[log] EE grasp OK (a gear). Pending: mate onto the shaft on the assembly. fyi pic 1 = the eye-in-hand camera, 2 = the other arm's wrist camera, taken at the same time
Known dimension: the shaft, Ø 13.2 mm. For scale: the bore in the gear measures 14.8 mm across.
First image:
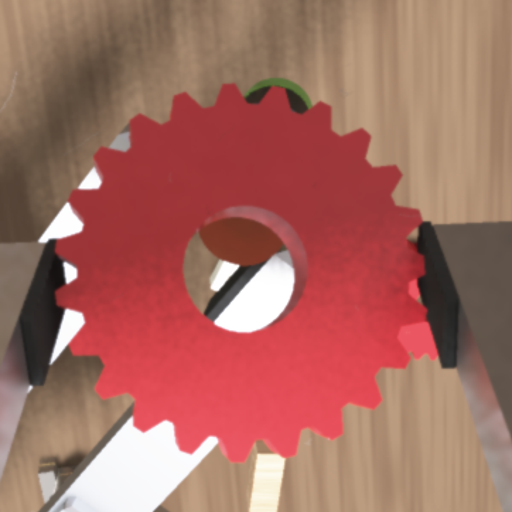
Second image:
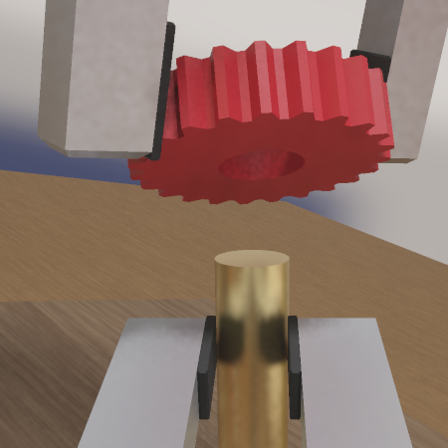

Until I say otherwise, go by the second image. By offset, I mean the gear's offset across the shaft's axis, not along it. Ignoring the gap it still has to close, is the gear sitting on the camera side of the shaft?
Yes

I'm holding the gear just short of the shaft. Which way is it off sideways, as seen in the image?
Right.

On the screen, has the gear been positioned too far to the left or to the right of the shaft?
It has been positioned too far to the right.

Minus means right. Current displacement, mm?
-2 mm

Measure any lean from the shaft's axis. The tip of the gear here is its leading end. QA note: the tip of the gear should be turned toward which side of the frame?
Left

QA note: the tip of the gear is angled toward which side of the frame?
Right

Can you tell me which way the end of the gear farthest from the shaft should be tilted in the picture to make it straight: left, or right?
Right

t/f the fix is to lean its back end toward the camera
true

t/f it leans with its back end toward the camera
false

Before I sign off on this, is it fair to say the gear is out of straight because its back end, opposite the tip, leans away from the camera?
Yes
